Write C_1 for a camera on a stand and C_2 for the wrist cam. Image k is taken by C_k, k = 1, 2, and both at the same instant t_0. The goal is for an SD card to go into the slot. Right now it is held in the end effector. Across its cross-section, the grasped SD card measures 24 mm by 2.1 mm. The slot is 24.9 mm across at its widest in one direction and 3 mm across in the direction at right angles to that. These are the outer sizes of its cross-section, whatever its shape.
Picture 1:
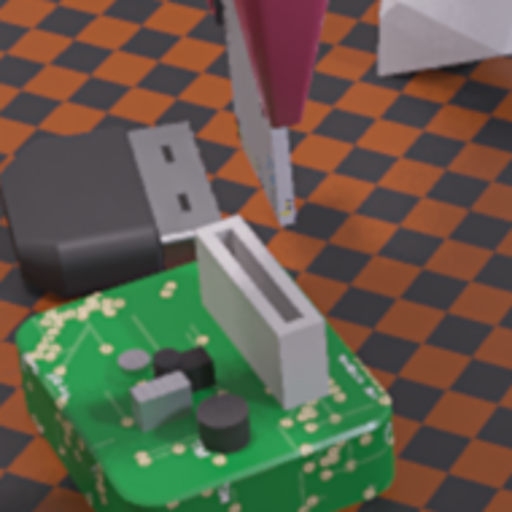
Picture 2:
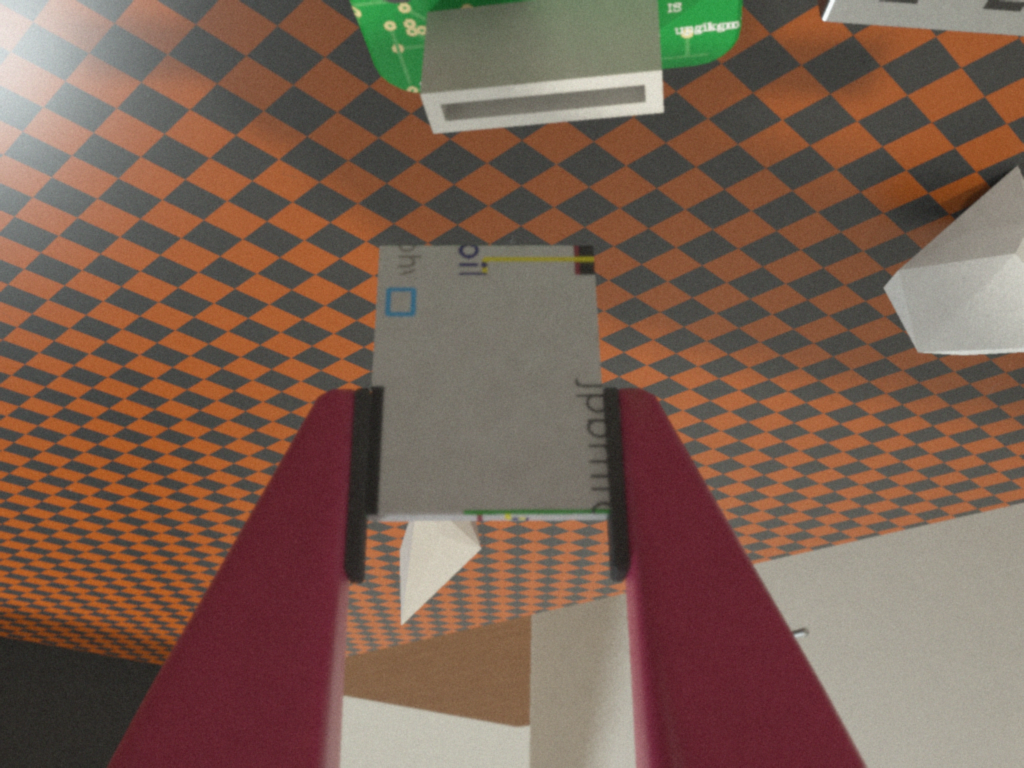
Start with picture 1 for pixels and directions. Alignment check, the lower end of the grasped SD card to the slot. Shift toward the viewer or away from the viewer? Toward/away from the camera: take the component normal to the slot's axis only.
Away
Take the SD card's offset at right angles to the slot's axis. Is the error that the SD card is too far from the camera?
No
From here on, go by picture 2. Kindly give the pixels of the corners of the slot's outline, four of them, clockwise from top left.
[440, 104], [645, 84], [646, 102], [445, 121]
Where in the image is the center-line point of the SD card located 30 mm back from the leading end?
[487, 498]
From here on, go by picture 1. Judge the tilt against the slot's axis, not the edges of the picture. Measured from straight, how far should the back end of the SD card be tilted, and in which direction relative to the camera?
2.1°, toward the camera
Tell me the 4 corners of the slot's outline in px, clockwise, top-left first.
[212, 233], [231, 226], [305, 317], [285, 323]
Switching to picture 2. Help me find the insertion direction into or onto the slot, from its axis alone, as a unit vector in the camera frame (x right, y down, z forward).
[0.02, -0.89, 0.46]
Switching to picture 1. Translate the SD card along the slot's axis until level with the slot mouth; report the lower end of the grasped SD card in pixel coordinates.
[276, 297]
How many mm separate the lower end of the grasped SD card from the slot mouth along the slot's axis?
21.1 mm
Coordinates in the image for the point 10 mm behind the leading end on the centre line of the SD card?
[259, 119]
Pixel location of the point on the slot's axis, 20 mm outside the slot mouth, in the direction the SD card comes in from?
[247, 163]
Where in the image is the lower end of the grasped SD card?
[266, 179]
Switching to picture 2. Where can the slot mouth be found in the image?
[542, 103]
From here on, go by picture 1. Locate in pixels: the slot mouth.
[258, 274]
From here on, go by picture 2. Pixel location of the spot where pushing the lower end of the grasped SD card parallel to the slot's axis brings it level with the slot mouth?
[492, 108]
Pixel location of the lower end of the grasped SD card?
[486, 250]
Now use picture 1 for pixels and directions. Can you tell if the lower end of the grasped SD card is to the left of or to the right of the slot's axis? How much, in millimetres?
Right, 2.3 mm
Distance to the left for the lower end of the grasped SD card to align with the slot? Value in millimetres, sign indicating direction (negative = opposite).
2.3
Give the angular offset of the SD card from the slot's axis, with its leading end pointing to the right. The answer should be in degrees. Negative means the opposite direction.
0.8
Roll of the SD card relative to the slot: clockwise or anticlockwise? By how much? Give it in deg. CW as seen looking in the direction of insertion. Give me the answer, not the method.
Clockwise, 10.4°
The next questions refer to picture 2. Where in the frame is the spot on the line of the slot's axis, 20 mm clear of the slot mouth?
[540, 238]
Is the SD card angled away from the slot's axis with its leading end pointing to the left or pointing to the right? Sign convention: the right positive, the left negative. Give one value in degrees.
-2.2
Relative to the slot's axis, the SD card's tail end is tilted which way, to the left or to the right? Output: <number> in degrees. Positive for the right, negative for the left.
2.2
